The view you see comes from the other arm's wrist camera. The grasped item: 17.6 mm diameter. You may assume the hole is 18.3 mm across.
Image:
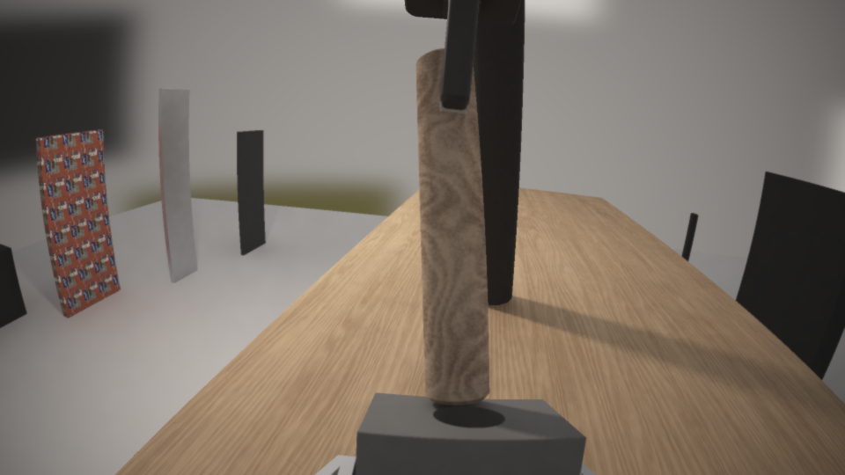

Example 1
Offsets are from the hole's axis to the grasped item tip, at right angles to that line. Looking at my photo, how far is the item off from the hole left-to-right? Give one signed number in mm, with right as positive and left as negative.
-3.5 mm
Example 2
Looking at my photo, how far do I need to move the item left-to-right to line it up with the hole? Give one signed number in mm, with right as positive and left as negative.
+3.5 mm
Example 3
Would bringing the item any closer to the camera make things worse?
No
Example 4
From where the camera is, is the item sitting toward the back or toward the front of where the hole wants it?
back
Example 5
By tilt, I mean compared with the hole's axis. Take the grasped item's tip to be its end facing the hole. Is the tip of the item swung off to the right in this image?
Yes.
